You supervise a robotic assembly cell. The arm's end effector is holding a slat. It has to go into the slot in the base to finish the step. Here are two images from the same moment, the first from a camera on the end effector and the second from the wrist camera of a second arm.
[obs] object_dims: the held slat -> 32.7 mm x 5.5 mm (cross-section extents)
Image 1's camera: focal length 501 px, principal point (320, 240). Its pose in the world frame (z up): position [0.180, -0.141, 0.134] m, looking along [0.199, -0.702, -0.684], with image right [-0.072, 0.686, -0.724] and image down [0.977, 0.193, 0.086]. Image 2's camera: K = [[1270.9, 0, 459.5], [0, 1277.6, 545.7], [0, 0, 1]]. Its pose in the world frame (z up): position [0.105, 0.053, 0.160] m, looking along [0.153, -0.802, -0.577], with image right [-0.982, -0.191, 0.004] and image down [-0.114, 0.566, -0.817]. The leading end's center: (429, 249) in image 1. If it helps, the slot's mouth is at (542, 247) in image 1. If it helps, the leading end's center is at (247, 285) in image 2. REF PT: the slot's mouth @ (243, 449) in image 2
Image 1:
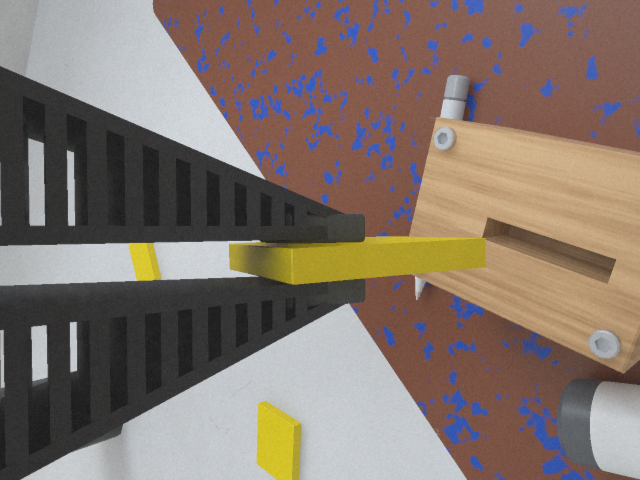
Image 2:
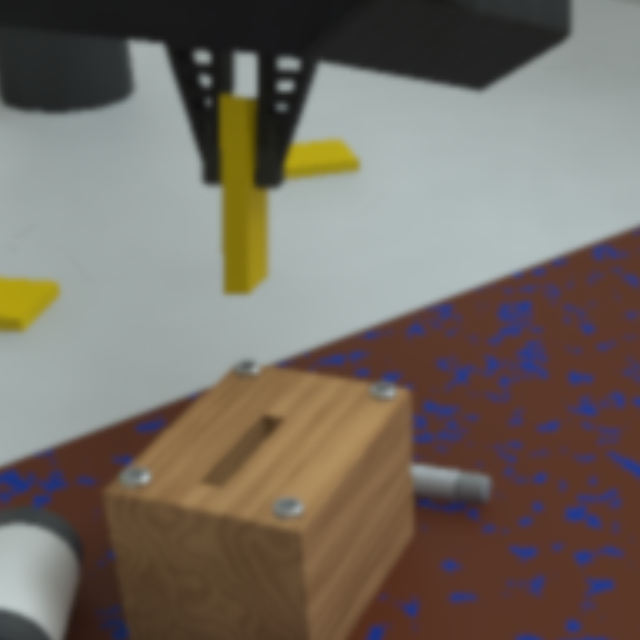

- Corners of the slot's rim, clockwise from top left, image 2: (263, 414), (286, 418), (222, 488), (198, 483)
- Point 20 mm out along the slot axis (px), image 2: (235, 373)
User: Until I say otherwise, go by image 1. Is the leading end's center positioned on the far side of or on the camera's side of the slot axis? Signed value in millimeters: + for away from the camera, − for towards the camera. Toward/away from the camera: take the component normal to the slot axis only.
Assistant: 7.7
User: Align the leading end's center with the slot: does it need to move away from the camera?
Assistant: No
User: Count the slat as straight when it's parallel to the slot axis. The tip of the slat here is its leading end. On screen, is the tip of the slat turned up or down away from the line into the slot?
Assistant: down
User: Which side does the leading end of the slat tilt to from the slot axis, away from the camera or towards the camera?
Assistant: Towards
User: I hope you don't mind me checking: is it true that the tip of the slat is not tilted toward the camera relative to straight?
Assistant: No
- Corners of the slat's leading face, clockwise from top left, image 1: (386, 236), (486, 238), (486, 267), (386, 258)
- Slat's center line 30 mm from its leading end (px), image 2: (246, 144)
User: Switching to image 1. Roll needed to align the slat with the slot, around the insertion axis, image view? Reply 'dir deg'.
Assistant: cw 19
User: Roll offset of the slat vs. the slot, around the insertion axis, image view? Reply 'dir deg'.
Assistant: ccw 19
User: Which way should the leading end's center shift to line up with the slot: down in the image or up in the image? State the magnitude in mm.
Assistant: Down, 4.7 mm
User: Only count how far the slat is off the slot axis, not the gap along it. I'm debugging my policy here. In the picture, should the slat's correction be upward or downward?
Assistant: Downward
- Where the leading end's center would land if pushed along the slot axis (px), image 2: (261, 431)
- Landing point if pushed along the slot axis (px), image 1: (510, 235)
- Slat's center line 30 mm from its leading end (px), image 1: (304, 257)
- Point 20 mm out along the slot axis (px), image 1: (506, 256)
